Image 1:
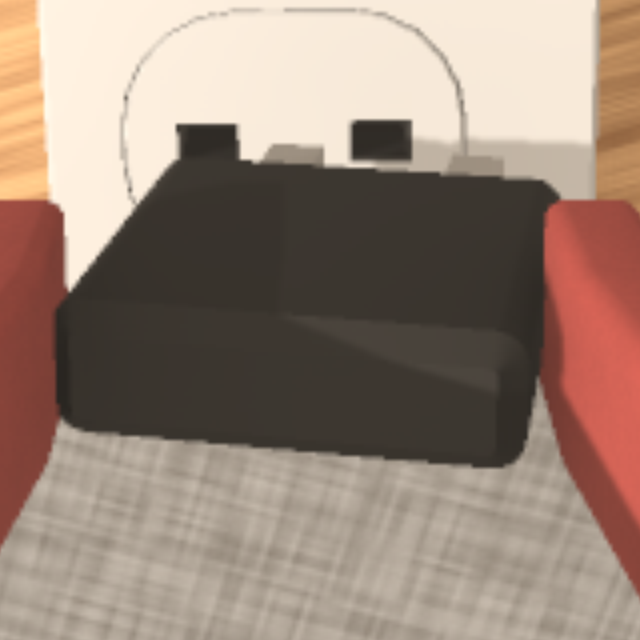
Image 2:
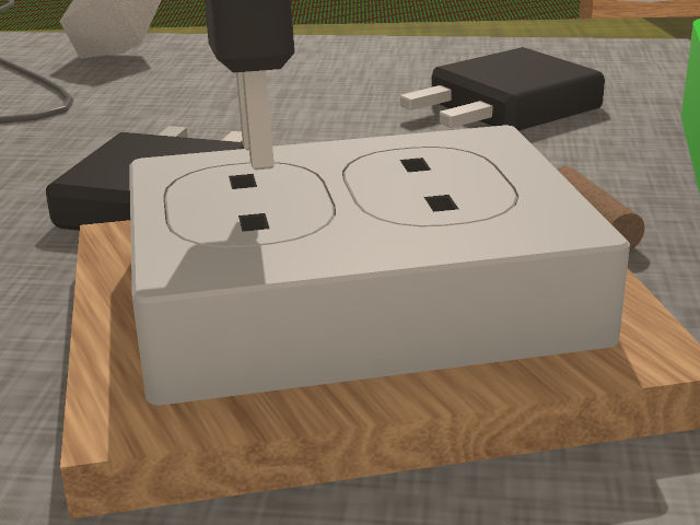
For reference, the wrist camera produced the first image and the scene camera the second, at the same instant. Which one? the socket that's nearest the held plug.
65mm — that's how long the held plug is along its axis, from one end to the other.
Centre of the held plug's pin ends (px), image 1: (387, 164)
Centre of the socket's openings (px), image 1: (294, 143)
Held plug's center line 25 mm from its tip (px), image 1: (353, 238)
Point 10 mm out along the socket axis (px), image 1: (294, 168)
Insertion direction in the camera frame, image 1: [0.00, -0.32, 0.95]
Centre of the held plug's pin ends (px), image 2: (257, 156)
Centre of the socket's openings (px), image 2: (248, 200)
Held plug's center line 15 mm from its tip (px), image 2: (250, 80)
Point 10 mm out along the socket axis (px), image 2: (244, 157)
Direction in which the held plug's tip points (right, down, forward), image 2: [0.06, 0.96, 0.28]
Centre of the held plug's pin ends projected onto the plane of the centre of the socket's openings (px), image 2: (262, 222)
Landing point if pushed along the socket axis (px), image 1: (382, 129)

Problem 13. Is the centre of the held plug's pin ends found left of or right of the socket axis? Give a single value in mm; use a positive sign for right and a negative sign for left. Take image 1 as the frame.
11.4

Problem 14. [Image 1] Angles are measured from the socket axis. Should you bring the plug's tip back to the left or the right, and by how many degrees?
The left, 11.2°

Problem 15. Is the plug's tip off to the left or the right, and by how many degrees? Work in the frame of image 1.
The right, 11.2°

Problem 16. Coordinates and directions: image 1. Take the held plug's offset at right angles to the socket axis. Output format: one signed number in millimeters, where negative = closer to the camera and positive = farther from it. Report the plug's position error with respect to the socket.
-1.1

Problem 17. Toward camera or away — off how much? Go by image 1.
1.1 mm toward the camera.

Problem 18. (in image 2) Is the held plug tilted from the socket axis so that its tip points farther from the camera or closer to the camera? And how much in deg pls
11.2° closer

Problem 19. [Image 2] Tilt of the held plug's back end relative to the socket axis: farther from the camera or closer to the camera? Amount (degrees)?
11.2° farther
